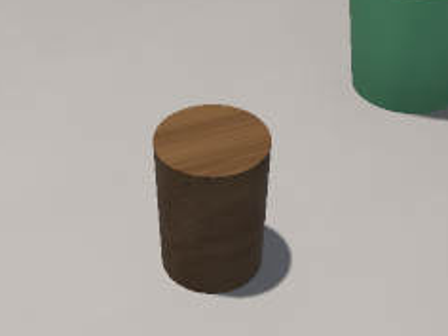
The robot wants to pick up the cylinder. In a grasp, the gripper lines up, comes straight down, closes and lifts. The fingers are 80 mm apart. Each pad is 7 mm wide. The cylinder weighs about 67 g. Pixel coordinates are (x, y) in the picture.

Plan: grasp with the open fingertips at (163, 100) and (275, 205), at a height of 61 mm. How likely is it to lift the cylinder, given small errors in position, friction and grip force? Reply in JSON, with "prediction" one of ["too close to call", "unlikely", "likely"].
{"prediction": "likely"}
